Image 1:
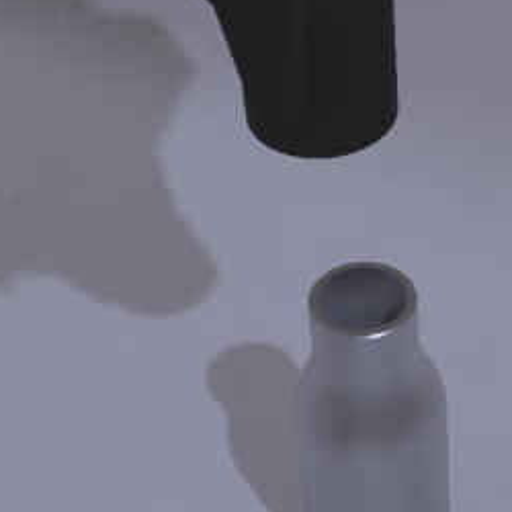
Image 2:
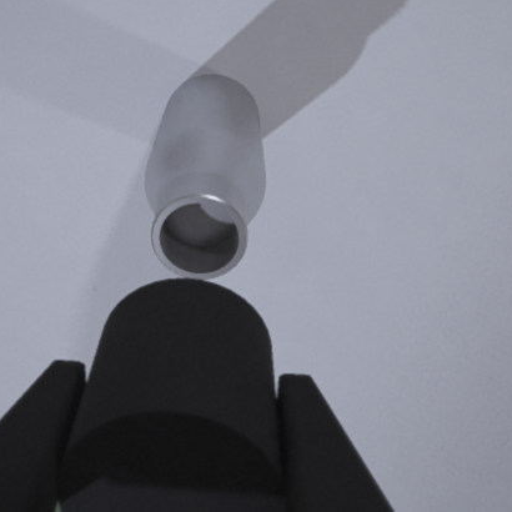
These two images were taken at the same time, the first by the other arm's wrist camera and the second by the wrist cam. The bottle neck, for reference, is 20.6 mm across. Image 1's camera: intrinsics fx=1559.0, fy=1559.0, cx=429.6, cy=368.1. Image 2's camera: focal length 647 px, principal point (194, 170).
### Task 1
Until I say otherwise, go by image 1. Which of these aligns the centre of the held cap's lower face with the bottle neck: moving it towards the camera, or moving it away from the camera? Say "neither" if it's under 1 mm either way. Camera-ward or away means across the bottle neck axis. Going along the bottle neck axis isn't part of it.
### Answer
Towards
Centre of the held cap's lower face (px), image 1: (322, 111)
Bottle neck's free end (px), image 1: (362, 297)
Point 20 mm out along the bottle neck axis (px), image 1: (356, 217)
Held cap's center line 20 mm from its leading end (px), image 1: (313, 9)
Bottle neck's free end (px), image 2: (199, 239)
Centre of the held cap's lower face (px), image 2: (186, 350)
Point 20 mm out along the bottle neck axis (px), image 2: (193, 292)
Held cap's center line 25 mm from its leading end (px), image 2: (170, 492)
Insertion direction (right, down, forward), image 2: [0.06, -0.38, 0.92]
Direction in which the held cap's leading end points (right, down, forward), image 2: [0.06, -0.38, 0.92]
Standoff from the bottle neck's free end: 42.5 mm
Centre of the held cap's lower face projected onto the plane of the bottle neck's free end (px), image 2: (200, 219)
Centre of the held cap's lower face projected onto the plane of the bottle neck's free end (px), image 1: (338, 294)
